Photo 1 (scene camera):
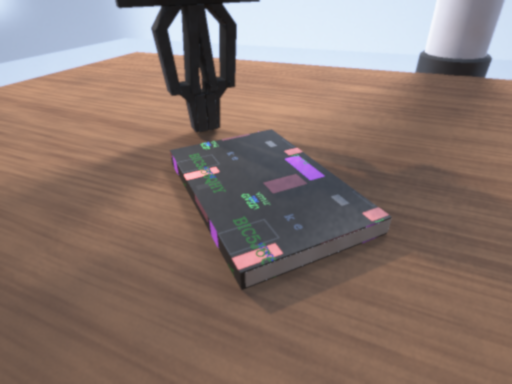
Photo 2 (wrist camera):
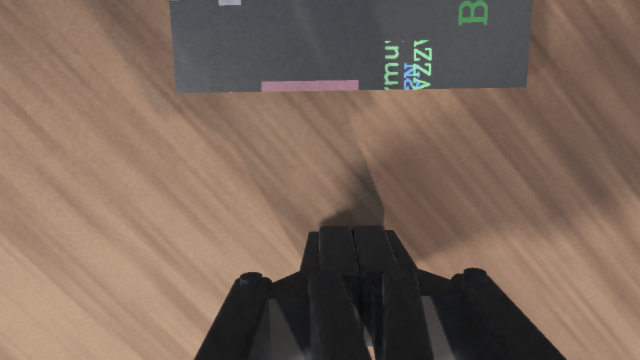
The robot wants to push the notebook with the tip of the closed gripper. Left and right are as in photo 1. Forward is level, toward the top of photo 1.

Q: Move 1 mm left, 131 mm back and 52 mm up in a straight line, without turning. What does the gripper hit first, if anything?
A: Nothing
